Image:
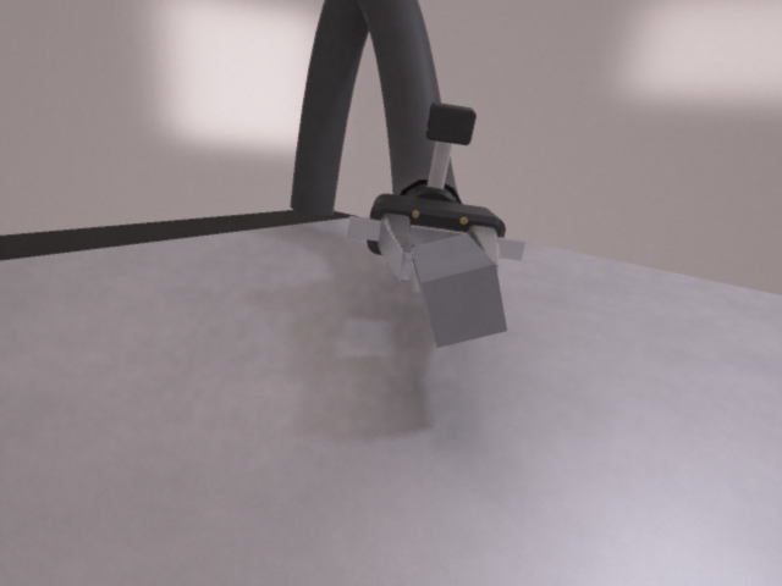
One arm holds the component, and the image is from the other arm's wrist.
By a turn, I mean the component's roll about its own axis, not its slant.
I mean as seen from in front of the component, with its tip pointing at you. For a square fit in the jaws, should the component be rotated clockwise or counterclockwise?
Clockwise
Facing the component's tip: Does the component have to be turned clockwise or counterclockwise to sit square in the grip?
Clockwise
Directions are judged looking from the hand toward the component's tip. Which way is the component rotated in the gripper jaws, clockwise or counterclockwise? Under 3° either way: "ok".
Clockwise
